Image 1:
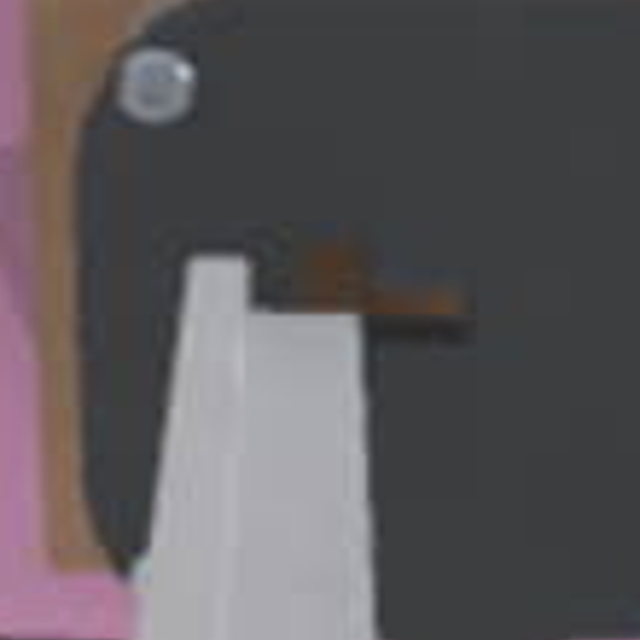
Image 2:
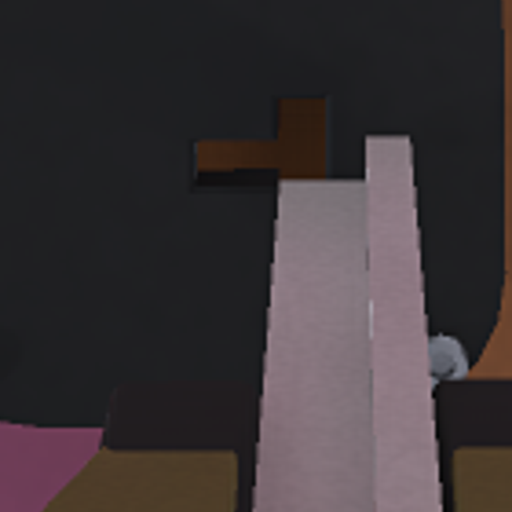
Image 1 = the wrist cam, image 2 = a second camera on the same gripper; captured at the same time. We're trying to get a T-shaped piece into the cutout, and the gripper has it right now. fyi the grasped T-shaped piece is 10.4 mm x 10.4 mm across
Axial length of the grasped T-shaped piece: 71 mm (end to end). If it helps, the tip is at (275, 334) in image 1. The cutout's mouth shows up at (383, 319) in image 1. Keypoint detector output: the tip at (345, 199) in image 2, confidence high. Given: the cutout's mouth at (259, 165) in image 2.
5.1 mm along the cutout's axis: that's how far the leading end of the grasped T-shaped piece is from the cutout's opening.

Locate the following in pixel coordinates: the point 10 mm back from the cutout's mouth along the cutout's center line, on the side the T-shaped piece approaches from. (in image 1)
(388, 385)
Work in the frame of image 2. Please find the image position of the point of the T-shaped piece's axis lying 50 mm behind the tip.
(345, 497)
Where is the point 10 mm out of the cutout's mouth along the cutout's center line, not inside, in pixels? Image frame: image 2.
(255, 207)
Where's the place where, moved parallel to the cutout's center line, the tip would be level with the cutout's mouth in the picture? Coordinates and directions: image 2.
(345, 178)
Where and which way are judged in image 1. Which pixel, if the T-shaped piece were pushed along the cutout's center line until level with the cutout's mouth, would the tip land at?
(276, 302)
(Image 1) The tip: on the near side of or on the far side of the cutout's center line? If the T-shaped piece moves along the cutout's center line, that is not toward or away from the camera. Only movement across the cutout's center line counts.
Near side
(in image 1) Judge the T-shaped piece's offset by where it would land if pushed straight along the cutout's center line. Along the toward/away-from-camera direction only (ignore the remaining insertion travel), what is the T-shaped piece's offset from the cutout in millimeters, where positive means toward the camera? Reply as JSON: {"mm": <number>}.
{"mm": 1}
